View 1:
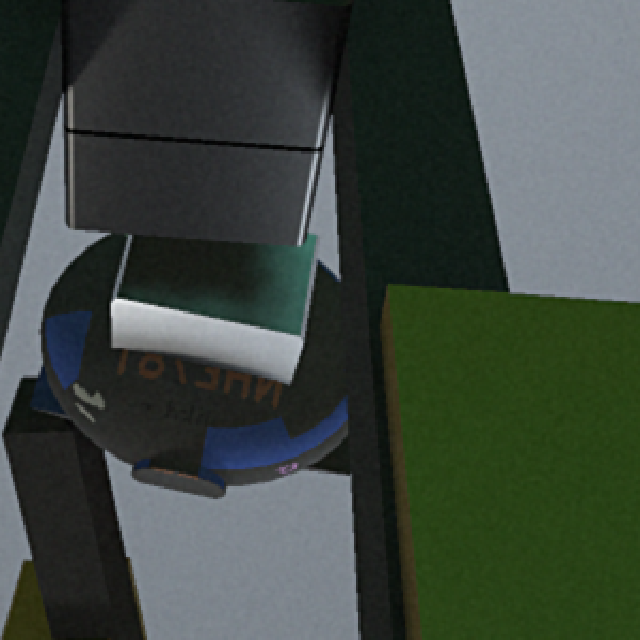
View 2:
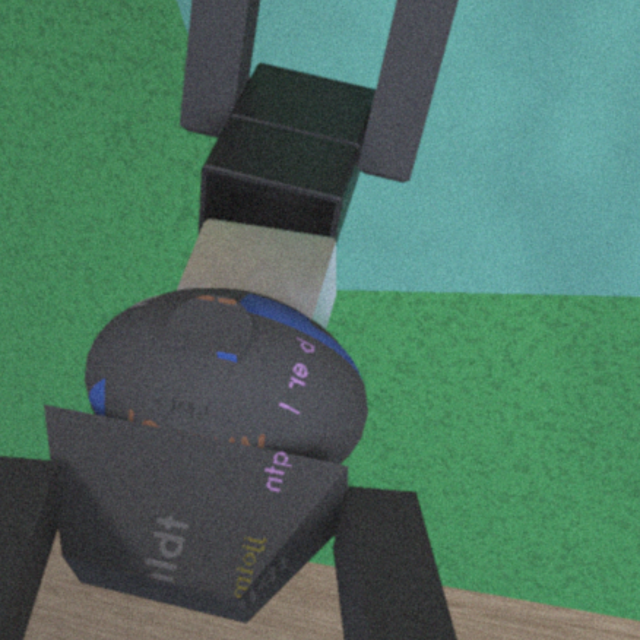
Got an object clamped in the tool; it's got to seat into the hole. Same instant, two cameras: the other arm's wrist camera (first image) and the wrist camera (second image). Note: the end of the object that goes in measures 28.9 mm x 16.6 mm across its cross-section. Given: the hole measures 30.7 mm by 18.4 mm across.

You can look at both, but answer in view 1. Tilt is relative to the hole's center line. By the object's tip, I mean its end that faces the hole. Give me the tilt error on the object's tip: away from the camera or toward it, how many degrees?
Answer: Toward the camera, 11°

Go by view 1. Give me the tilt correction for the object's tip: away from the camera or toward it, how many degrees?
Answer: Away from the camera, 11°

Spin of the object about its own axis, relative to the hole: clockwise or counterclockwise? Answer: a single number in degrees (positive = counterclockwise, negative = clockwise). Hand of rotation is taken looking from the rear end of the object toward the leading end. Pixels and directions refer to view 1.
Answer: 8

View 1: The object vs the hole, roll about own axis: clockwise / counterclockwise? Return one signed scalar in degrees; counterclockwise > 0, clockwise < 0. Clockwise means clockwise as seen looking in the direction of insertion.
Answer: 8

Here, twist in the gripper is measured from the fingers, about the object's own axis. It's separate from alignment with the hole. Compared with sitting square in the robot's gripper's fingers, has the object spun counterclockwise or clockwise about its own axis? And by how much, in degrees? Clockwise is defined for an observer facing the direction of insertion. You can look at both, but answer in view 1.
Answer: counterclockwise, 10 deg

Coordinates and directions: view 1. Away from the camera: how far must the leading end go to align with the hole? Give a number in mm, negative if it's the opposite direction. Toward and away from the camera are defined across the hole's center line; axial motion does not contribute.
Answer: 4.0

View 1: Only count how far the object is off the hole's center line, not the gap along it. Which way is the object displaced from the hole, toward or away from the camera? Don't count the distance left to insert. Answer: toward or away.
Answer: toward
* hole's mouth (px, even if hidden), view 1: (191, 175)
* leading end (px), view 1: (218, 265)
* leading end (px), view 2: (273, 253)
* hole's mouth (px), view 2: (266, 219)
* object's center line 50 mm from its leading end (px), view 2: (206, 446)
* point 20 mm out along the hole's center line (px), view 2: (244, 272)
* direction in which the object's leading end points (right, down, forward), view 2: [0.27, -0.84, 0.48]
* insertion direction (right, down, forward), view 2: [0.25, -0.74, 0.63]
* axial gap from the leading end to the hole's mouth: 16.4 mm
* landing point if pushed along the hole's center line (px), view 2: (290, 210)
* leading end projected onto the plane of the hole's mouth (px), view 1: (226, 202)

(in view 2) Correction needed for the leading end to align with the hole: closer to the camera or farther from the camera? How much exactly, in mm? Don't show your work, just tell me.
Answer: farther, 5.1 mm
